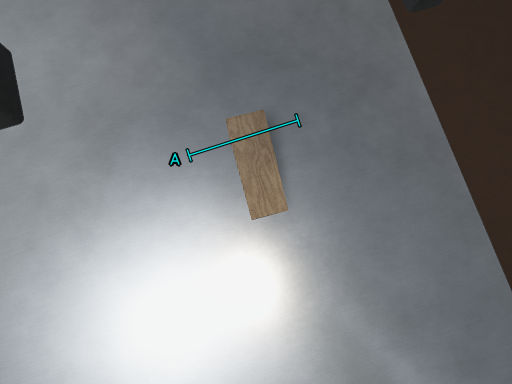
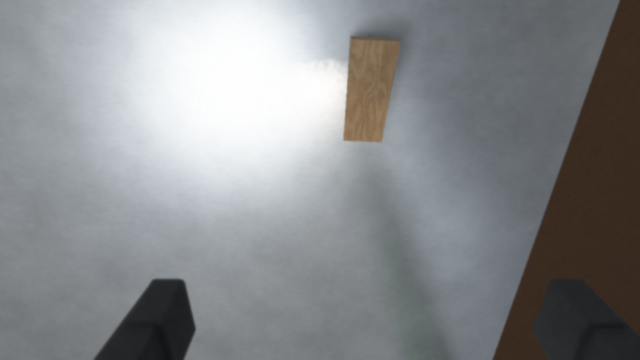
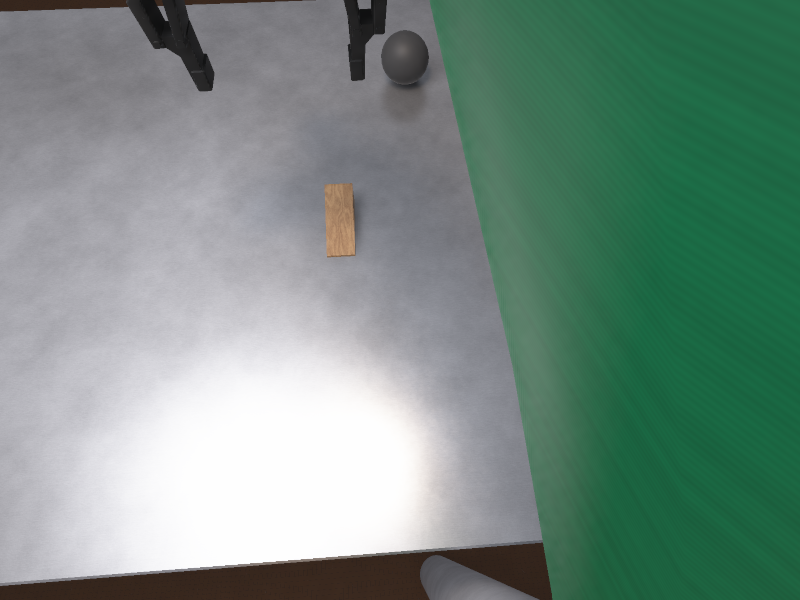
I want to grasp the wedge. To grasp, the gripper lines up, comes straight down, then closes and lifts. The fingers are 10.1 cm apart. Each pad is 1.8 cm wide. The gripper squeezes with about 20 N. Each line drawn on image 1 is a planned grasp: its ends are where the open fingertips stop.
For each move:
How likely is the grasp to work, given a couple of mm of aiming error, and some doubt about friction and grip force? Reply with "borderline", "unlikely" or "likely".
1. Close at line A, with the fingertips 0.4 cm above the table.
likely
